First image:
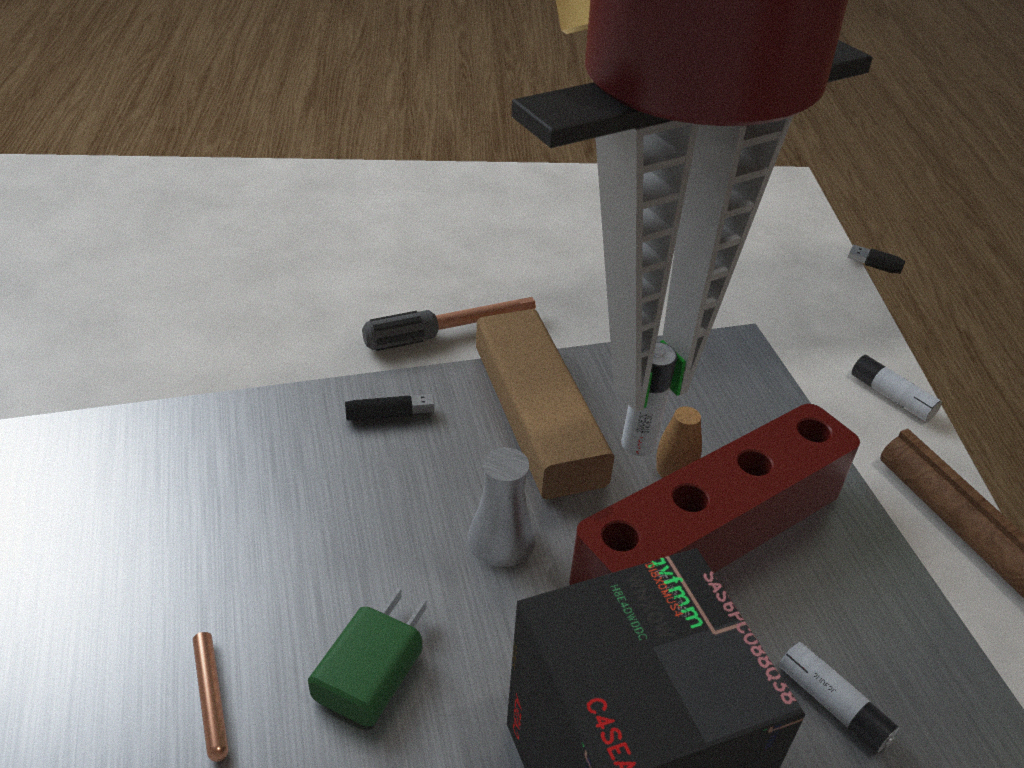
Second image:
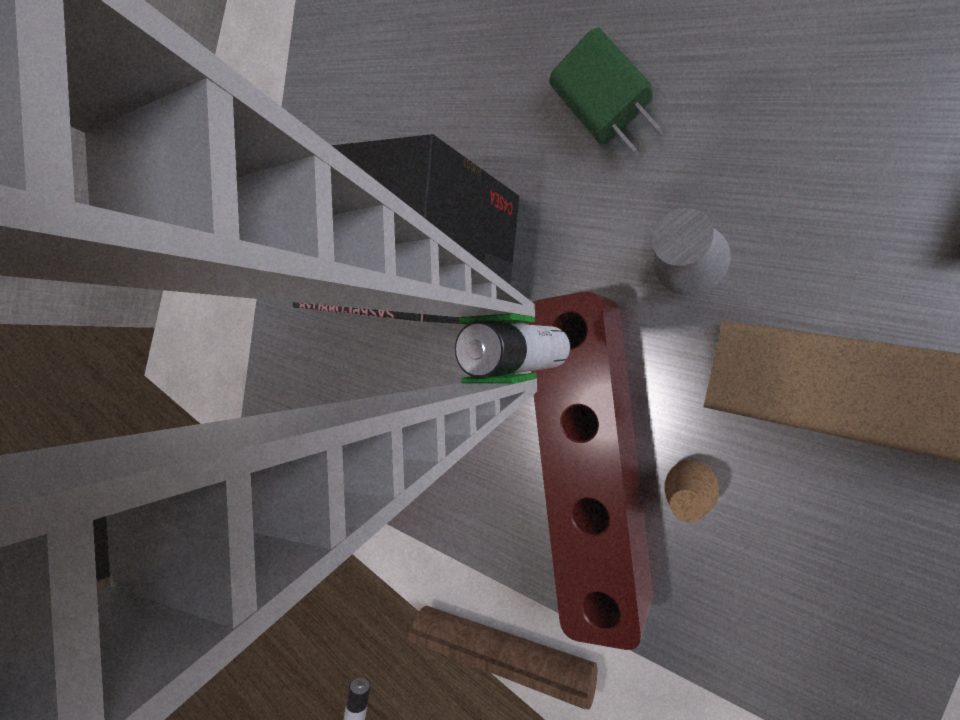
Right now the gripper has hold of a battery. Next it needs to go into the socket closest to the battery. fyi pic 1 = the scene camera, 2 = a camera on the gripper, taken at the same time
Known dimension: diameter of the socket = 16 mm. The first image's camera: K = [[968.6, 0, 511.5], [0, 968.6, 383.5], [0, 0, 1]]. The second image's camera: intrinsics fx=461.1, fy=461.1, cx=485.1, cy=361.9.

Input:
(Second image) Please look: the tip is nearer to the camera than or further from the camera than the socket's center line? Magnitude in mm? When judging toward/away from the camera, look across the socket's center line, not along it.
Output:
8.2 mm nearer

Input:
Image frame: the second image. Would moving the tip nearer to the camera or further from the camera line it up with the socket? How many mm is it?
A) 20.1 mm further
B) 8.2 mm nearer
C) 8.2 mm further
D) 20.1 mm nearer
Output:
C

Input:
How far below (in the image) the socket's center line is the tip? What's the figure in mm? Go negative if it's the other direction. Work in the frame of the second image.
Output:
6.7

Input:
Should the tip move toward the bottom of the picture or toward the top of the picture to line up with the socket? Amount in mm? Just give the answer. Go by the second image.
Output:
6.7 mm up

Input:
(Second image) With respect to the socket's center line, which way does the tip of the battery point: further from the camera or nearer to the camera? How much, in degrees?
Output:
1.8 degrees nearer

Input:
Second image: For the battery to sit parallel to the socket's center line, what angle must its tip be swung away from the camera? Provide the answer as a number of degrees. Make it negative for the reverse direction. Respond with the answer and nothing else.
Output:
1.8
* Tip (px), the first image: [638, 444]
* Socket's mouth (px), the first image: [620, 535]
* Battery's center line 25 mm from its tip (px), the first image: [648, 400]
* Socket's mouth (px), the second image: [568, 330]
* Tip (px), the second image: [550, 347]
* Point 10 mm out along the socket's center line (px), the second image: [561, 329]
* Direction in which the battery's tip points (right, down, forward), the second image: [0.49, -0.04, 0.87]
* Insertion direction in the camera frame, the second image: [0.46, -0.04, 0.89]
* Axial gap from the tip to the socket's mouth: 46.6 mm
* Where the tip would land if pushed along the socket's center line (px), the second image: [586, 346]
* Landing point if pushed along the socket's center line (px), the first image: [624, 517]

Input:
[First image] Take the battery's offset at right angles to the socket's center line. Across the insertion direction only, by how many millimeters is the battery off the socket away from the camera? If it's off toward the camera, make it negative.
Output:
+10.6 mm

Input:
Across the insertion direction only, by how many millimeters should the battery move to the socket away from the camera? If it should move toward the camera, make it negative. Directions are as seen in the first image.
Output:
-10.6 mm

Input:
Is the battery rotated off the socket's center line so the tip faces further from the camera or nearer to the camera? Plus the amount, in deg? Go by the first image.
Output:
1.3 degrees further

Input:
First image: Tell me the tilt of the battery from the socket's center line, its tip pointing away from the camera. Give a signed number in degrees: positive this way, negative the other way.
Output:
1.3
